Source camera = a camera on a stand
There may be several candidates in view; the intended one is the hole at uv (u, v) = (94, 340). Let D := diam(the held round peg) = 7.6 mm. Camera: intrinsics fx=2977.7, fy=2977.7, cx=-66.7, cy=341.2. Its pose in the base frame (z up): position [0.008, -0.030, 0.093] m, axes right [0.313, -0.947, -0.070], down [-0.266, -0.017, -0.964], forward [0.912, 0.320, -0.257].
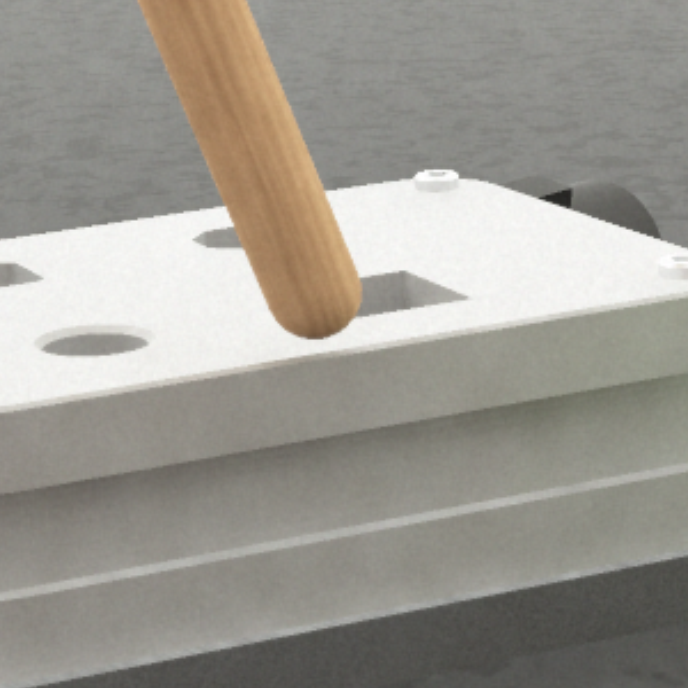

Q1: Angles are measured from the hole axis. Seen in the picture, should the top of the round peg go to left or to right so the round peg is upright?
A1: right
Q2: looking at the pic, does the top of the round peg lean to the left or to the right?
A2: left
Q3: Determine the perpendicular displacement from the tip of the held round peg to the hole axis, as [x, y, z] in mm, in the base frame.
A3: [3.5, 20.5, 0.0]
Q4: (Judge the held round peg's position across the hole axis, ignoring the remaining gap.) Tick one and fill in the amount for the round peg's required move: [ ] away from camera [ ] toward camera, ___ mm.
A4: Away from camera, 8.3 mm
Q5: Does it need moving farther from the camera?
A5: Yes.
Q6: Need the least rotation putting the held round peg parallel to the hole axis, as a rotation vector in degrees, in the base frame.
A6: [17, 13, 0]
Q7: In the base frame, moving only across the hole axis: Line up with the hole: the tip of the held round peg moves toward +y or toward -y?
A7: +y
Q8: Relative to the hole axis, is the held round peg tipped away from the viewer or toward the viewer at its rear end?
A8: toward
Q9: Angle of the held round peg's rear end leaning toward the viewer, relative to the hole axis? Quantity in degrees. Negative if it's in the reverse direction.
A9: 9
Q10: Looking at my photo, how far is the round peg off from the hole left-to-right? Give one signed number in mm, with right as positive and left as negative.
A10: +19.0 mm
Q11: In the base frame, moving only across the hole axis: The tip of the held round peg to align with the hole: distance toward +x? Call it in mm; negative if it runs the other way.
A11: 3.5
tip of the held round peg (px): [330, 331]
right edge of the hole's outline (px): [148, 337]
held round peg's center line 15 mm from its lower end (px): [261, 167]
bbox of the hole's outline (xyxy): [40, 326, 148, 354]
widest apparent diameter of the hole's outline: 108 px
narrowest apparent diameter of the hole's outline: 28 px
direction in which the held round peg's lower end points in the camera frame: [0.40, 0.85, 0.34]
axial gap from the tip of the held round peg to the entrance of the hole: 2.0 mm
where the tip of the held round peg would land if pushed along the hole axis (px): [331, 356]
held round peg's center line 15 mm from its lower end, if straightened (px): [323, 146]
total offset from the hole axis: 20.8 mm
